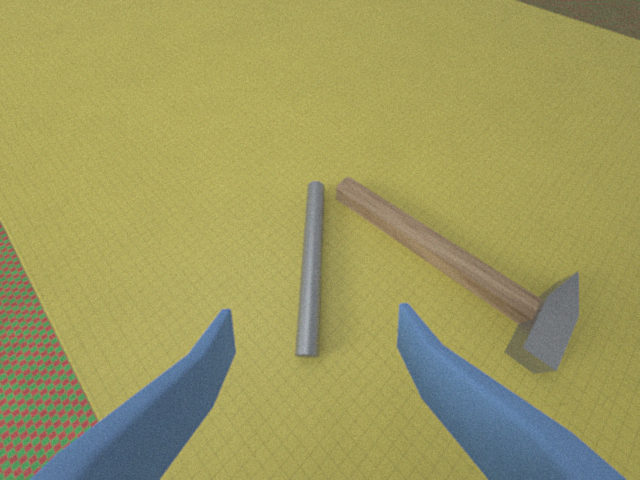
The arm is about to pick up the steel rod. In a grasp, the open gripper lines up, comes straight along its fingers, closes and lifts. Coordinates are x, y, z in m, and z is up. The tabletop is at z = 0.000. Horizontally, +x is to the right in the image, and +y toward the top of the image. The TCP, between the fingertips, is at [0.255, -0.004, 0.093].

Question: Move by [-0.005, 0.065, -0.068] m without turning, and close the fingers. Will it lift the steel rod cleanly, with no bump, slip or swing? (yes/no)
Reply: no

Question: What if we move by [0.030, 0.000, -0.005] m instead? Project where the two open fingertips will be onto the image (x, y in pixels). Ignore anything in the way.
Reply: [303, 334] and [460, 328]

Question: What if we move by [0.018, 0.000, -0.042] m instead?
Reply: [285, 347] and [410, 343]

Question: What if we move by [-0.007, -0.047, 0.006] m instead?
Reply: [184, 479] and [403, 469]
